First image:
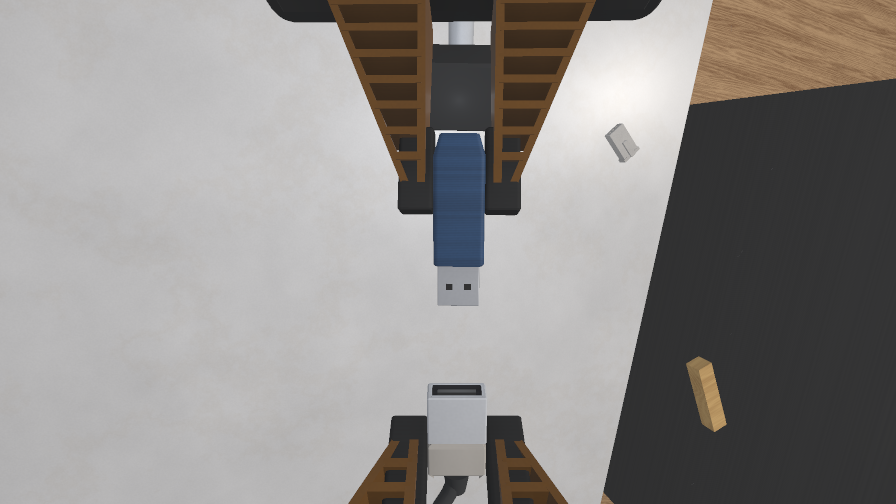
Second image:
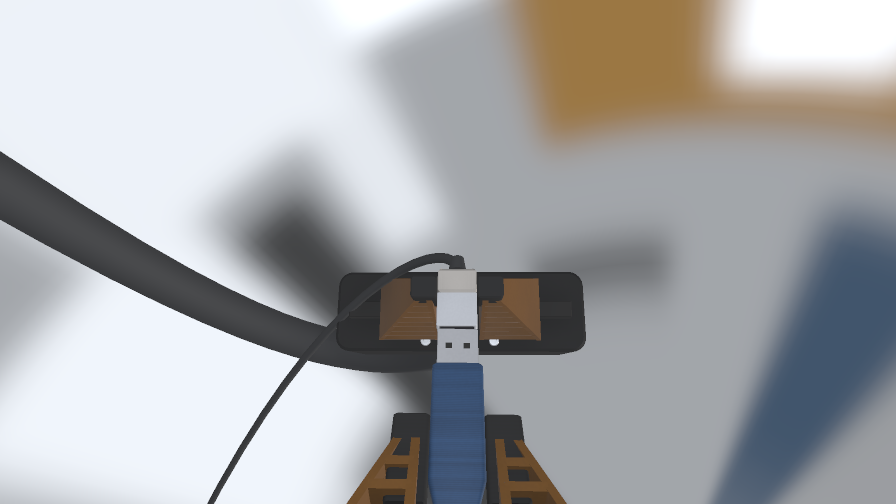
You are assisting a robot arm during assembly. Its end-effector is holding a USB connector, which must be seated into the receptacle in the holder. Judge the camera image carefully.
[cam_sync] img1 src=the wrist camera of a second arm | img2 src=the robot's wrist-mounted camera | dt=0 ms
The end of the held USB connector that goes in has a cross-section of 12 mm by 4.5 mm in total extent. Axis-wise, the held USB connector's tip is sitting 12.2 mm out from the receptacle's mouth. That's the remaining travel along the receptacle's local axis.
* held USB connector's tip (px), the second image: (457, 332)
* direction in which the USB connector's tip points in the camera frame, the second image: [0.02, -0.78, 0.63]
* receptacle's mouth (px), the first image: (456, 390)
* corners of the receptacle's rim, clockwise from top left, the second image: (439, 326), (474, 326), (473, 331), (440, 331)
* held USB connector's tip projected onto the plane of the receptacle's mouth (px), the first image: (458, 341)
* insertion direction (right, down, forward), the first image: [0.00, 0.96, 0.29]
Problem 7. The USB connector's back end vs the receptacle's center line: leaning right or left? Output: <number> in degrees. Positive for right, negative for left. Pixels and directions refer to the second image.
0
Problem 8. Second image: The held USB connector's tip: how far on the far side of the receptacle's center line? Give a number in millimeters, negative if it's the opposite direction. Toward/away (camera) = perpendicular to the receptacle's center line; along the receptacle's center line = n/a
-26
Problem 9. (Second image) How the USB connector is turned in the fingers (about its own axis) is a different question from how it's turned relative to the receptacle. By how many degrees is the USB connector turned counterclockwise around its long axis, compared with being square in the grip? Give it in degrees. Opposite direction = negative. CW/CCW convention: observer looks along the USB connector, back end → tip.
0
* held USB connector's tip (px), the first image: (458, 303)
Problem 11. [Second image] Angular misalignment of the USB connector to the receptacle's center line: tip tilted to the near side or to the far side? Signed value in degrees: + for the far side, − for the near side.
7
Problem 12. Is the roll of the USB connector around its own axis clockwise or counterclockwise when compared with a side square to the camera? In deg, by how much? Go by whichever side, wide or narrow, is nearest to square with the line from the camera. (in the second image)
clockwise, 1°
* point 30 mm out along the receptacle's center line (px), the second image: (456, 413)
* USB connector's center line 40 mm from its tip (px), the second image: (456, 472)
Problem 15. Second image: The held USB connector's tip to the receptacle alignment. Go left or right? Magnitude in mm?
0 mm
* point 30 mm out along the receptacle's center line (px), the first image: (457, 276)
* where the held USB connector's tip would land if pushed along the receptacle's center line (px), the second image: (457, 296)
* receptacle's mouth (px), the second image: (456, 329)
